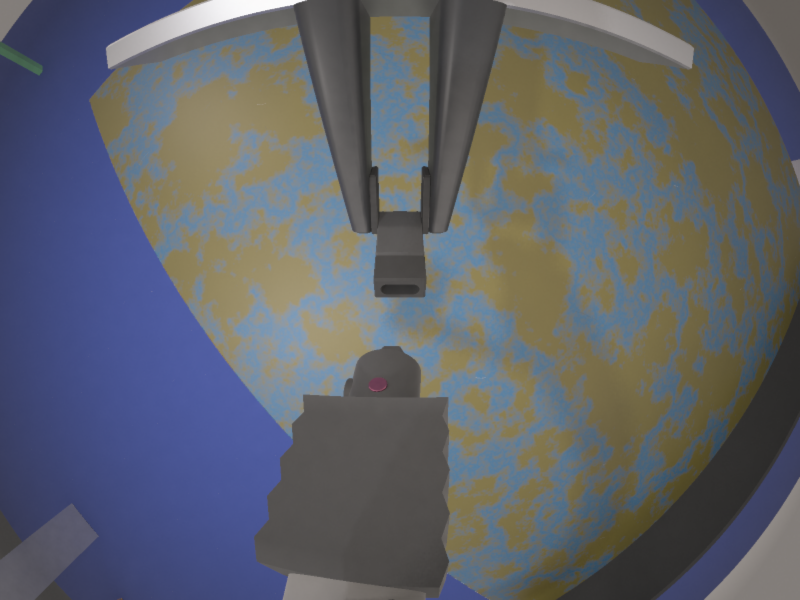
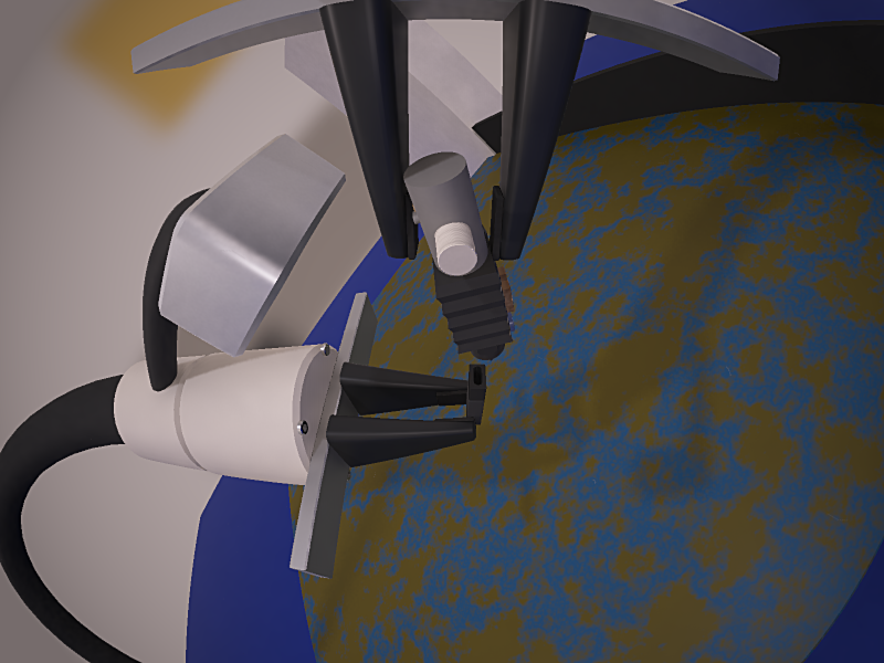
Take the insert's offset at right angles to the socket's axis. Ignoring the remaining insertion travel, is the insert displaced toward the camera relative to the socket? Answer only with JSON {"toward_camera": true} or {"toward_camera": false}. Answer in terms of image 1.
{"toward_camera": false}
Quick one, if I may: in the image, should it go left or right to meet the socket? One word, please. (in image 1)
right
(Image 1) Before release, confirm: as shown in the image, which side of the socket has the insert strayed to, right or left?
Left
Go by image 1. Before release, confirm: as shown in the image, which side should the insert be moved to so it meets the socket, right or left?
Right
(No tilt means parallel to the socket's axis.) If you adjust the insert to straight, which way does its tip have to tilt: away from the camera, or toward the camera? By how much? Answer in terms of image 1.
Toward the camera, 14.5 degrees
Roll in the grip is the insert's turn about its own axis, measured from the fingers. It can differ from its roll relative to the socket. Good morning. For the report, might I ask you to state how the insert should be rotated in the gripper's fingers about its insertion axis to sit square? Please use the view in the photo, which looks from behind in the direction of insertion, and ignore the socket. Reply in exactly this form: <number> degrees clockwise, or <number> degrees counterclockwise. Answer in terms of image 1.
6.5 degrees clockwise
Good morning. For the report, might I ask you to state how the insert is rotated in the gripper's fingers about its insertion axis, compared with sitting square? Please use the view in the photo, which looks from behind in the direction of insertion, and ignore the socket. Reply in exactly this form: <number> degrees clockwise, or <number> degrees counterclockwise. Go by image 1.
6.5 degrees counterclockwise
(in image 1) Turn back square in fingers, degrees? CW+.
+6.5°
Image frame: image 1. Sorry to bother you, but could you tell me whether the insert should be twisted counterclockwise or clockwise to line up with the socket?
Clockwise
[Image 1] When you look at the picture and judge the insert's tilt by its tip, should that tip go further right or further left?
The tip should go further left.
